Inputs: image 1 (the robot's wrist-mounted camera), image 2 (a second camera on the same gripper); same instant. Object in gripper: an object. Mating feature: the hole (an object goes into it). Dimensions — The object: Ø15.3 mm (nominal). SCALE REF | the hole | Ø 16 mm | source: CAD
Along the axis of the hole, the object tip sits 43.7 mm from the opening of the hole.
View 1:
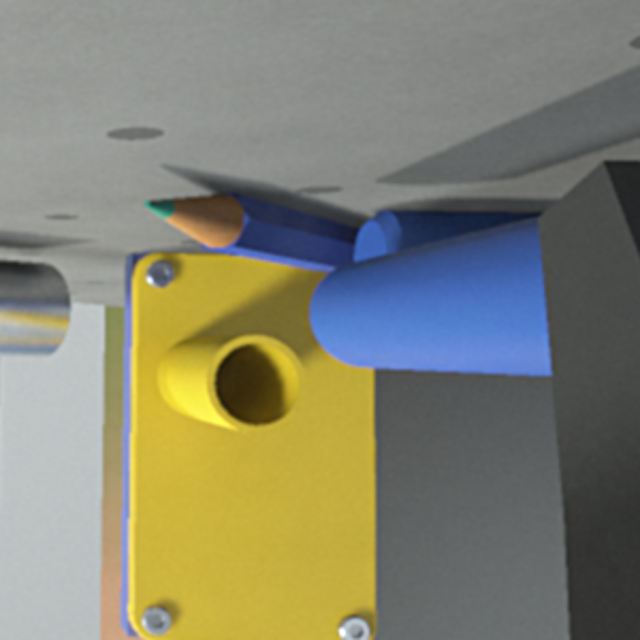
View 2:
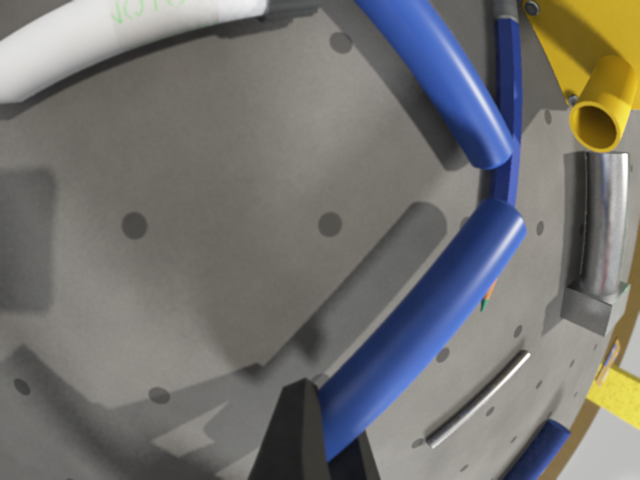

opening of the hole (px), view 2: (594,127)
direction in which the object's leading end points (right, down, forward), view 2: [0.68, -0.73, 0.08]

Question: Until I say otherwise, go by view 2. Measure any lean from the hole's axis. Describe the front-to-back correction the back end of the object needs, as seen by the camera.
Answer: Leaning toward the camera
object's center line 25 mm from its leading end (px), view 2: (452,287)
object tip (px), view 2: (505,214)
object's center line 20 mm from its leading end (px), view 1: (426,308)
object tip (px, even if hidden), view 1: (360,314)
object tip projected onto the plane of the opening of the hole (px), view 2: (564,127)
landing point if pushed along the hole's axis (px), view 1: (256,322)

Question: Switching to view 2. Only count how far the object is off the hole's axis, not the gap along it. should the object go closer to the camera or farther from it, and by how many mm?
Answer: closer to the camera, 7.9 mm
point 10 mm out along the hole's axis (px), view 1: (275,386)
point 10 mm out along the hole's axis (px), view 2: (586,145)
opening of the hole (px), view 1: (256,384)
